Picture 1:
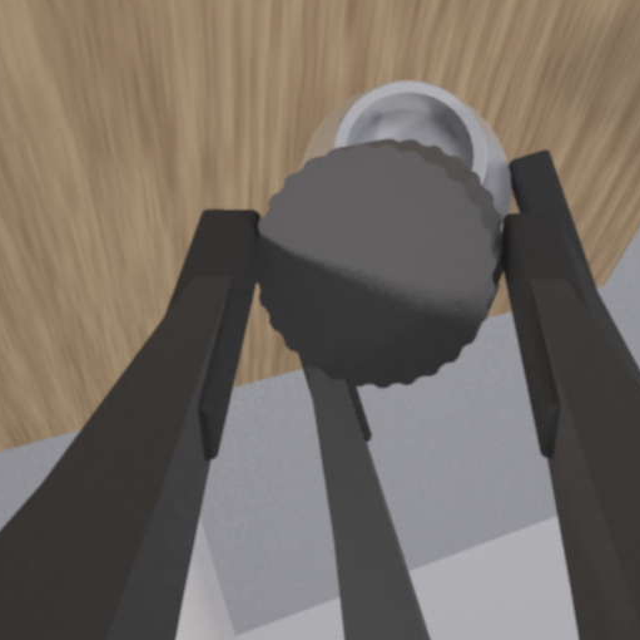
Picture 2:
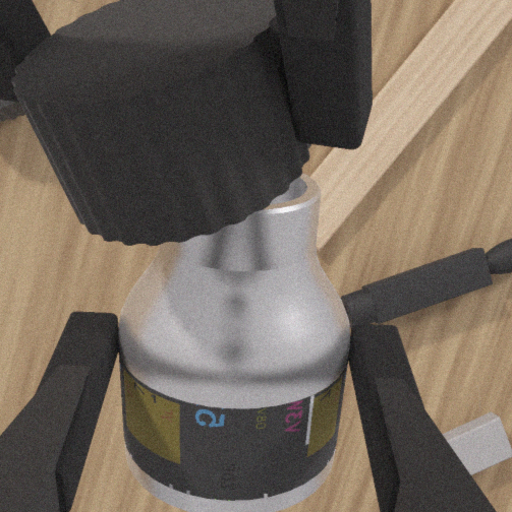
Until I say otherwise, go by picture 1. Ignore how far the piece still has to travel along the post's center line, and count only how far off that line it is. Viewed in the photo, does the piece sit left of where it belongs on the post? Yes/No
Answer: Yes
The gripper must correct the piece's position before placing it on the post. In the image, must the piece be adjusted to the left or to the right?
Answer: To the right
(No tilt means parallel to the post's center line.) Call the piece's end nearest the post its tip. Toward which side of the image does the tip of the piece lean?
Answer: Right
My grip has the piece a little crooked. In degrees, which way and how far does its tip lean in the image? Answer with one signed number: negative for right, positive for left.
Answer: -12°
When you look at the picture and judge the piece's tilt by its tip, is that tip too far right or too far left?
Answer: The tip is too far right.
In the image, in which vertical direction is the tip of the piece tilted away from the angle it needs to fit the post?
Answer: Up
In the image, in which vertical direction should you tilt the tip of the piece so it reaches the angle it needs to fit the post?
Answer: Down
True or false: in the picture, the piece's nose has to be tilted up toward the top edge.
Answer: False
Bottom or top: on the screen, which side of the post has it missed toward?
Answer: bottom
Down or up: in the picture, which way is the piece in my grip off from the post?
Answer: down
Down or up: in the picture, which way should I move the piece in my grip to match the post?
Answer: up
